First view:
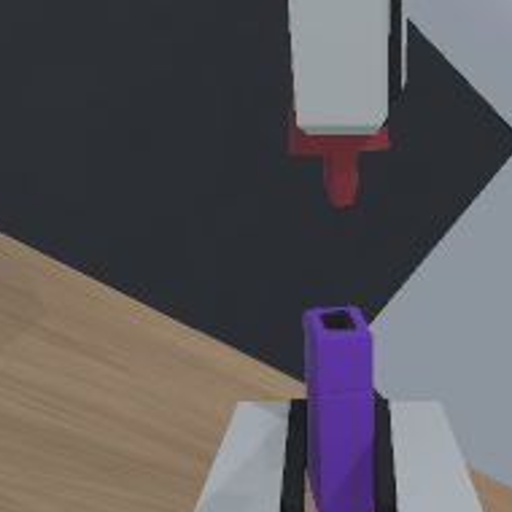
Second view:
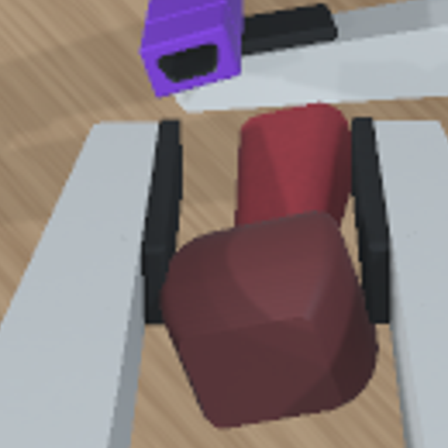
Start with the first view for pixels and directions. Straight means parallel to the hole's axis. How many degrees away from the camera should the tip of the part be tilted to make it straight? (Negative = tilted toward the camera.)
7°
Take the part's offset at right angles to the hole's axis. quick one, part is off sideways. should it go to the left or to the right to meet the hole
to the left
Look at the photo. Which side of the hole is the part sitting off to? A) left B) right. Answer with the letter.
B
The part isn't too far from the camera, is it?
No, it isn't.
